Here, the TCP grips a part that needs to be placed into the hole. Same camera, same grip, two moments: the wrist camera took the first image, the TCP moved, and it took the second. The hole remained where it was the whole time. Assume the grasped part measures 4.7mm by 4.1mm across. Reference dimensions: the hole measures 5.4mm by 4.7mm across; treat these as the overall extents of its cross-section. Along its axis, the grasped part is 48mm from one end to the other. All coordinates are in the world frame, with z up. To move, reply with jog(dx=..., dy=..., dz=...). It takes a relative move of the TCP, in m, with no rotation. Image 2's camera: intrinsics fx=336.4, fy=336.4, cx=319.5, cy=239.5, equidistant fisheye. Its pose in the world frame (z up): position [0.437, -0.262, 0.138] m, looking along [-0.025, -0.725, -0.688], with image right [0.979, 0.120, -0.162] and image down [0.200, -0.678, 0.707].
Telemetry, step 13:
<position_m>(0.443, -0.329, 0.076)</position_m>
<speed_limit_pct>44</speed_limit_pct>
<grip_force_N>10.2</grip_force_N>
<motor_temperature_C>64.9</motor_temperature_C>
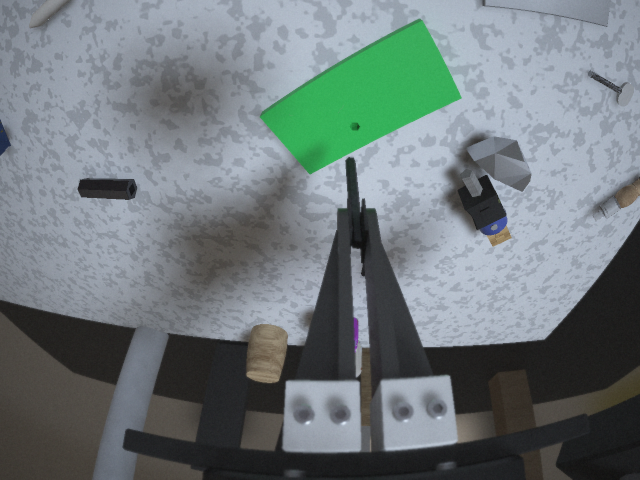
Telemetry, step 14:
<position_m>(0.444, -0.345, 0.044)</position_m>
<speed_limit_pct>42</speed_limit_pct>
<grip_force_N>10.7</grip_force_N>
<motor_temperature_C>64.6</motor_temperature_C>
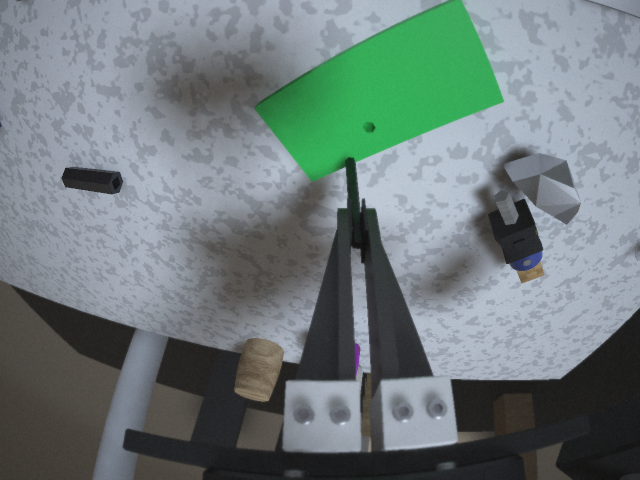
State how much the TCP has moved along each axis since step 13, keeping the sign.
(0.001, -0.016, -0.032)
